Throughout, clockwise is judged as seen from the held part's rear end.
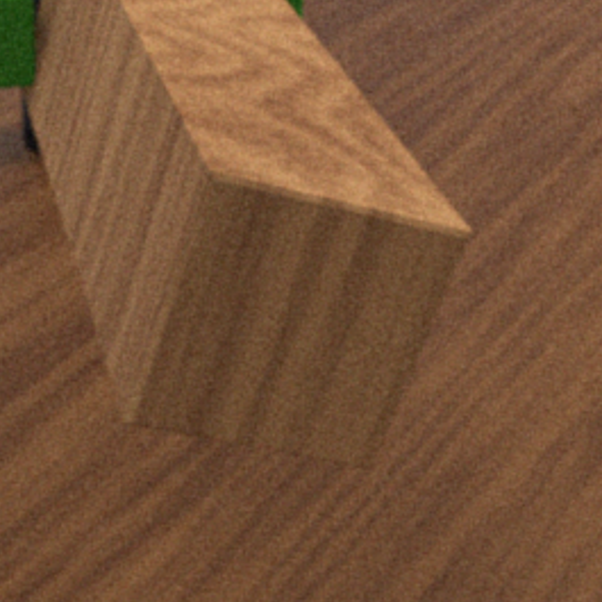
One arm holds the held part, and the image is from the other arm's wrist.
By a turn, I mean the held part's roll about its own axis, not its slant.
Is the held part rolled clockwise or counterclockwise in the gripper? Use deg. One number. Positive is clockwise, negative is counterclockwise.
-18

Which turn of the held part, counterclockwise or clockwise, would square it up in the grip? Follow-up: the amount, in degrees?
clockwise, 18°
